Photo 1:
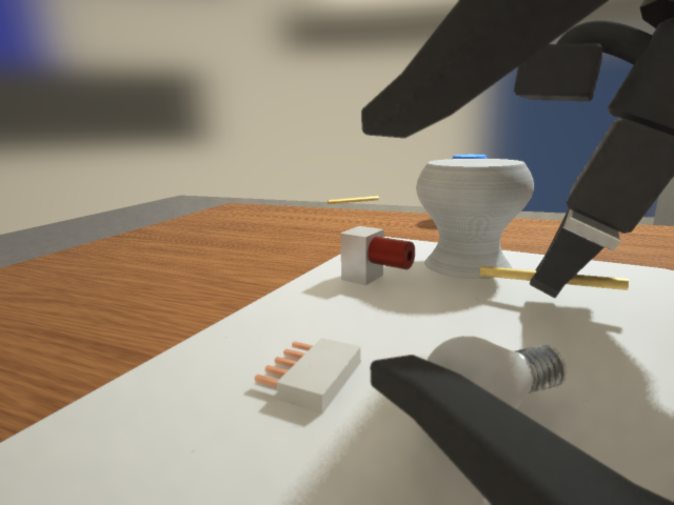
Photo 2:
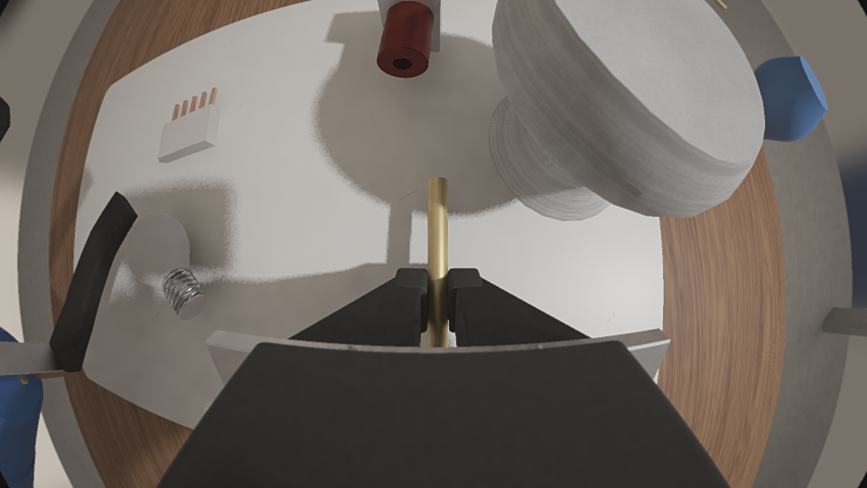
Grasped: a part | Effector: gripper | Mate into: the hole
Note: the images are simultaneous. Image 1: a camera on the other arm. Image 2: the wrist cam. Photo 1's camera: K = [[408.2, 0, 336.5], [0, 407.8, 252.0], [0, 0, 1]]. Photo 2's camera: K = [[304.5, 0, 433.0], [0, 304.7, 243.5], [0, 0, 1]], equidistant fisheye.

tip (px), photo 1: [481, 271]
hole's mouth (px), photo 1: [409, 255]
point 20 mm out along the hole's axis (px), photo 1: [436, 260]
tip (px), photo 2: [437, 180]
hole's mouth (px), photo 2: [402, 63]
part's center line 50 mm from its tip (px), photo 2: [437, 323]
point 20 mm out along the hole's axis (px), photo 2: [395, 106]
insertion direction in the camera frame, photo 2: [0.07, -0.99, 0.09]
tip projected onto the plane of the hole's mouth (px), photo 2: [445, 77]
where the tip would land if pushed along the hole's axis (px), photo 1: [419, 260]
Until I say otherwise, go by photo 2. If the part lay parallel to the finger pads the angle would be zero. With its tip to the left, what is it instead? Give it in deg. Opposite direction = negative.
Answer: 0
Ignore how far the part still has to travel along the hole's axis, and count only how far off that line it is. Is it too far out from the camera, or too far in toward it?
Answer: Too far out from the camera, 6.5 mm.
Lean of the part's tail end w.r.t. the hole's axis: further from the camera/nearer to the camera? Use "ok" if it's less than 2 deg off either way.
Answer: nearer
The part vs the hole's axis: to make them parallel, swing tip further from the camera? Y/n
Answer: no
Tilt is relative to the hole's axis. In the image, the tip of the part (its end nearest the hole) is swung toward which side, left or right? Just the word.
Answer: left
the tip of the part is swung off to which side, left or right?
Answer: left
